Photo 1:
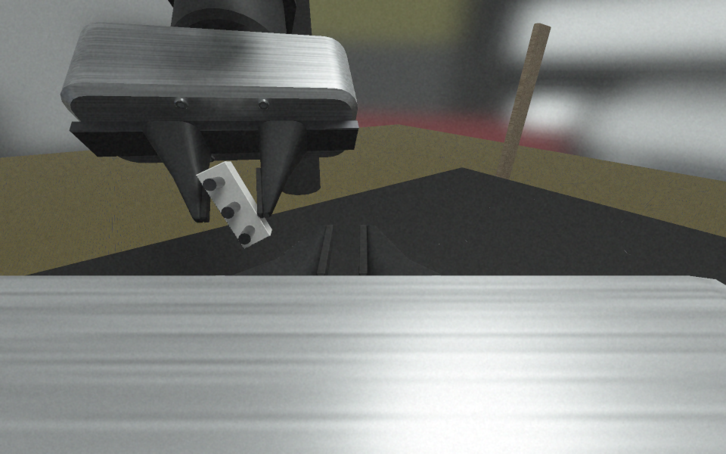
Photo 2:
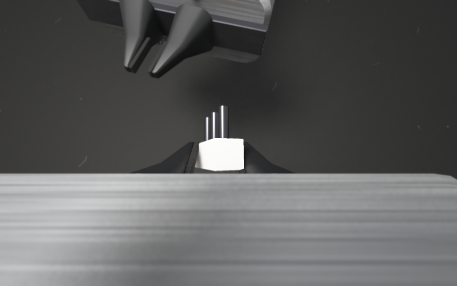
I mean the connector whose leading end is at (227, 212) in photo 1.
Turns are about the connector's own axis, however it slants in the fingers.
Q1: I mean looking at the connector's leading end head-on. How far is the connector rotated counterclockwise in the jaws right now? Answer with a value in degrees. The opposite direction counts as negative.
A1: +23
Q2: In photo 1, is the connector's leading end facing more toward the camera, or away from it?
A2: Toward
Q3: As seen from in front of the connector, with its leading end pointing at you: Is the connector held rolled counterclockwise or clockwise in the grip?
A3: Counterclockwise
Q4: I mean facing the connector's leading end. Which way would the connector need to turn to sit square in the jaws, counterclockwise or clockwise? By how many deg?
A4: 23° clockwise
